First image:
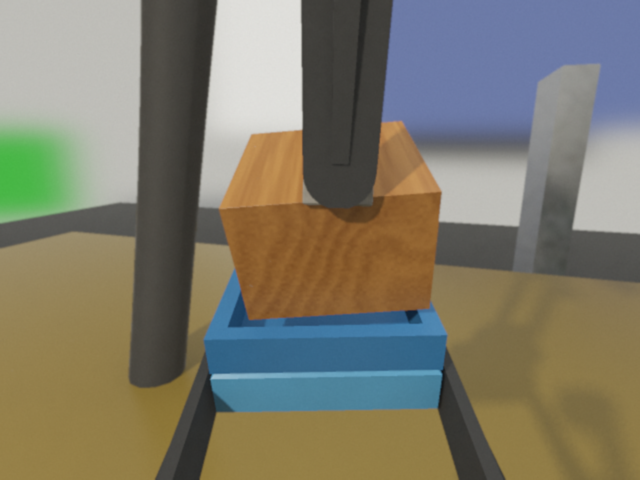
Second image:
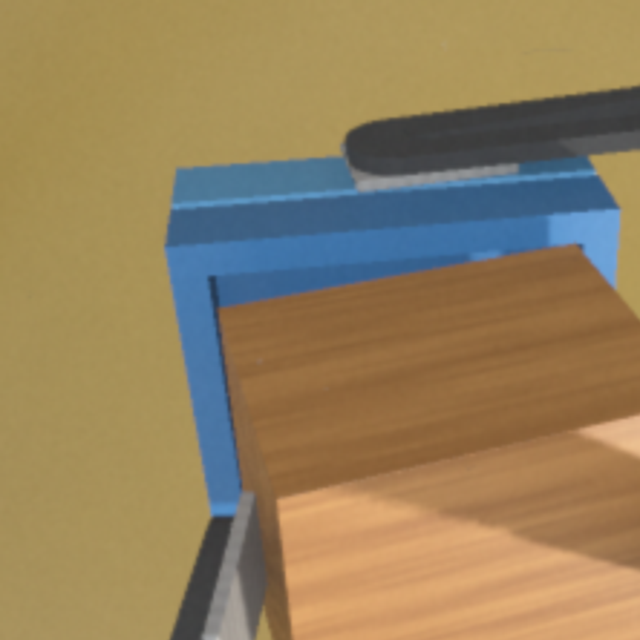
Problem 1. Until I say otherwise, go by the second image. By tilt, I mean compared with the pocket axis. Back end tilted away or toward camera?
away
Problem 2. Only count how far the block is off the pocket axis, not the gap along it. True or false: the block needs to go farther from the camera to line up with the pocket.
True
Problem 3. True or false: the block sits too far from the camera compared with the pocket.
False
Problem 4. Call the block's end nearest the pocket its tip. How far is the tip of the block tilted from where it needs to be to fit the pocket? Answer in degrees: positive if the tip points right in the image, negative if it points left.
-10°
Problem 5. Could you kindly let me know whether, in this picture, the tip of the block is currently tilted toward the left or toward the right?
The tip is tilted toward the left.
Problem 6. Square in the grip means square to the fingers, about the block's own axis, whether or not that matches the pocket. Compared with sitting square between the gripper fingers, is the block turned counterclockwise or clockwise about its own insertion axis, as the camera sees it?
Clockwise
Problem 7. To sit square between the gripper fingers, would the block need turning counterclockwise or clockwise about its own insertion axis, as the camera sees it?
Counterclockwise
